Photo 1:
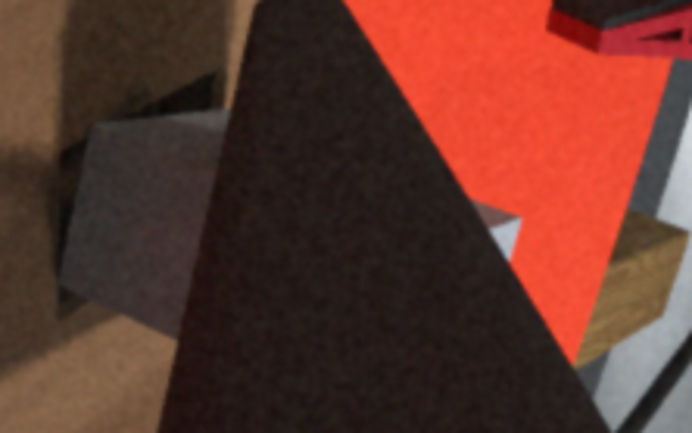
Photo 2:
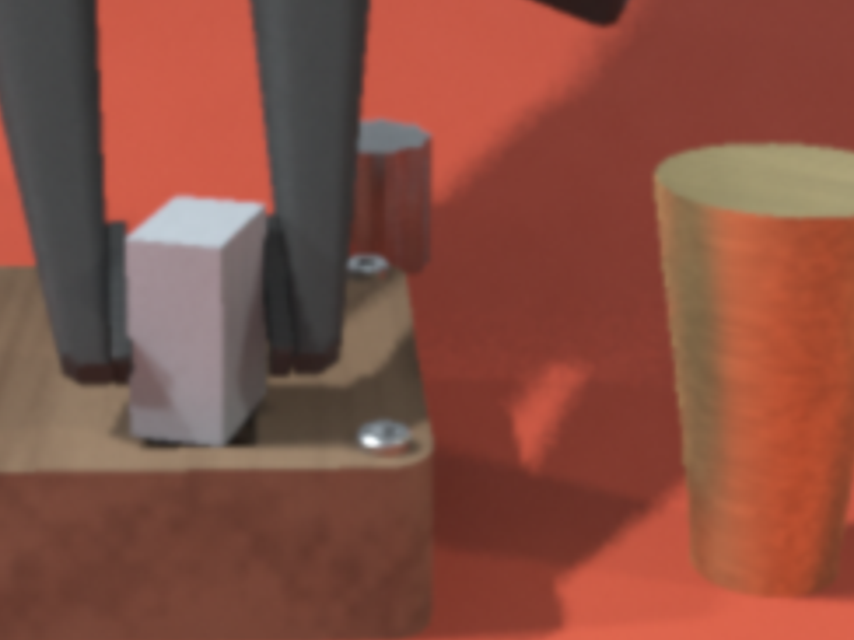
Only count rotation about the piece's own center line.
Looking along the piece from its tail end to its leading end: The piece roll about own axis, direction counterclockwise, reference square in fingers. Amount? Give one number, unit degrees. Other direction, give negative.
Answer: -23
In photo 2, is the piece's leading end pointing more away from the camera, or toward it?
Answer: away
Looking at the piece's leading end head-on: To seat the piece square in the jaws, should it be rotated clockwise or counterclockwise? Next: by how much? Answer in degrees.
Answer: 23 degrees clockwise
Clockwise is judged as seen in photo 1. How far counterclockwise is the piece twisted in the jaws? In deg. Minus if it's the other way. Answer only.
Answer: -23
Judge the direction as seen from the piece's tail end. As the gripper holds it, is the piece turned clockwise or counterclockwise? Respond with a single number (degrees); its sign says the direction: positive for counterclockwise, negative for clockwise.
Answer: -23
